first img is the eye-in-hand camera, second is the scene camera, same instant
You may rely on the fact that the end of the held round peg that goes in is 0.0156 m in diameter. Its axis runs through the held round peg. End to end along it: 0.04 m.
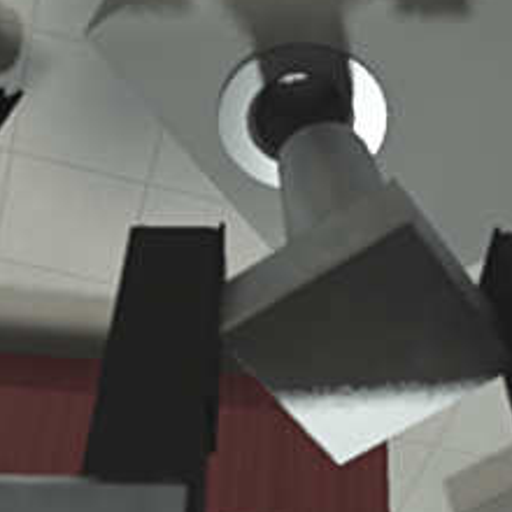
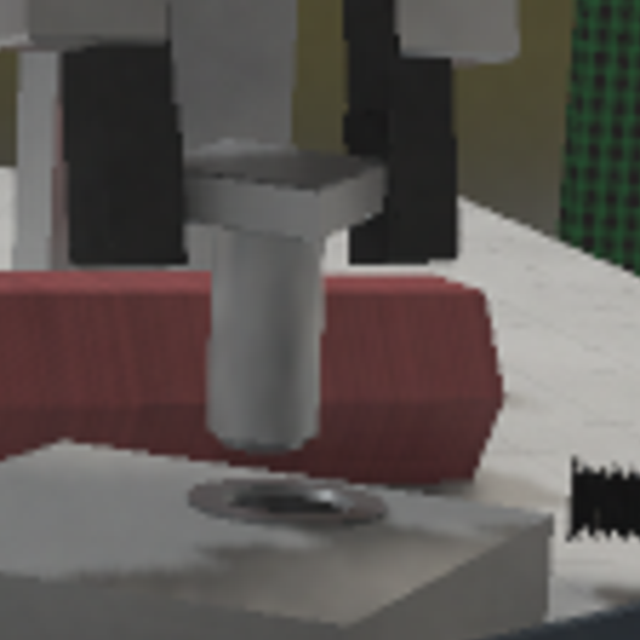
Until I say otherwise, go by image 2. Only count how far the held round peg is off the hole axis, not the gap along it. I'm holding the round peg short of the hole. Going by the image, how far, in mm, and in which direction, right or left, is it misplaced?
4.0 mm, left
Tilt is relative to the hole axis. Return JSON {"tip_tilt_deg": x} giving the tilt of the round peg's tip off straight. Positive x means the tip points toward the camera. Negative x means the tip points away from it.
{"tip_tilt_deg": -4}
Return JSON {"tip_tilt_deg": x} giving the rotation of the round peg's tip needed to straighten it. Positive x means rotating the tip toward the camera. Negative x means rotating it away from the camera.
{"tip_tilt_deg": 4}
